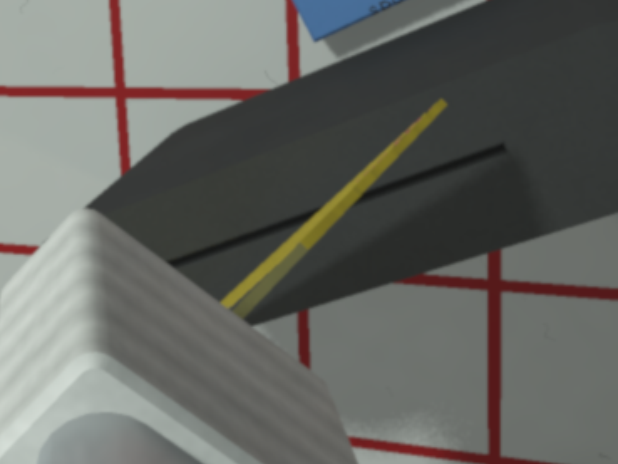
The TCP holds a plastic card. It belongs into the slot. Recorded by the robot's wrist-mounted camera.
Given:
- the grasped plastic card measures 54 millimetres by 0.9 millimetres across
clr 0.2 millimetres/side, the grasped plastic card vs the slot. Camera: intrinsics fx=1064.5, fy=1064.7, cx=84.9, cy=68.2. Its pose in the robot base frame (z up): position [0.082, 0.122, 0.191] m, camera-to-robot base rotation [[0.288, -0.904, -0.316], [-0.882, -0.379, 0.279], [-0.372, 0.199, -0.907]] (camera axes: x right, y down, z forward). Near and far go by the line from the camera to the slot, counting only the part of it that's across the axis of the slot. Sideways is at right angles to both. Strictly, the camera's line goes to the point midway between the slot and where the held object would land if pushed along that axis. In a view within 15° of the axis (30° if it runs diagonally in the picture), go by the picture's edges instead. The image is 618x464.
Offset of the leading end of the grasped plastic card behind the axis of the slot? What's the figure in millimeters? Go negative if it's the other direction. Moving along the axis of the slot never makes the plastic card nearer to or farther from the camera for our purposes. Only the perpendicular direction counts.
-1.0
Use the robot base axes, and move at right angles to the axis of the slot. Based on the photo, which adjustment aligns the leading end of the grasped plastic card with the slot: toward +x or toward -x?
-x
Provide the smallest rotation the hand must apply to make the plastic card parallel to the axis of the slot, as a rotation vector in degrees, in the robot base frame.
[10, 10, 0]
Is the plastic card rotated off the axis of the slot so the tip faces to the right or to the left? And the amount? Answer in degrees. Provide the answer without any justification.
Right, 9°
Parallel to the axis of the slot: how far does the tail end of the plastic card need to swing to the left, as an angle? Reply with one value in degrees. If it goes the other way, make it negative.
-9
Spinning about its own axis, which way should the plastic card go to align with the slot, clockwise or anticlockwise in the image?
It should go clockwise.
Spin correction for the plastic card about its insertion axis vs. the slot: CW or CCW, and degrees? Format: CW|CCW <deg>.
CW 23
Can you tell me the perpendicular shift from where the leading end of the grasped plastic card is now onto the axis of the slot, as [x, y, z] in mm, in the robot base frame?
[-0.9, 0.8, 0.0]
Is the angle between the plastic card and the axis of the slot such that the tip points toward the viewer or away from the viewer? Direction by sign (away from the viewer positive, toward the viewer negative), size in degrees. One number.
-11
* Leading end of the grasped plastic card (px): (291, 241)
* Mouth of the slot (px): (296, 222)
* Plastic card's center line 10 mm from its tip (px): (255, 277)
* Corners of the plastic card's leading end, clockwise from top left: (174, 344), (433, 105), (439, 112), (179, 349)
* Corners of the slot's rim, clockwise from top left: (123, 278), (494, 147), (498, 156), (127, 285)
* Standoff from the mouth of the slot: 8.4 mm
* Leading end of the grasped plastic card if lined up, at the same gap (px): (282, 245)
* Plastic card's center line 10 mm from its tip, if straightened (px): (273, 272)
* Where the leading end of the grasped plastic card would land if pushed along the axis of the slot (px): (304, 219)
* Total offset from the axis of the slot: 1.2 mm
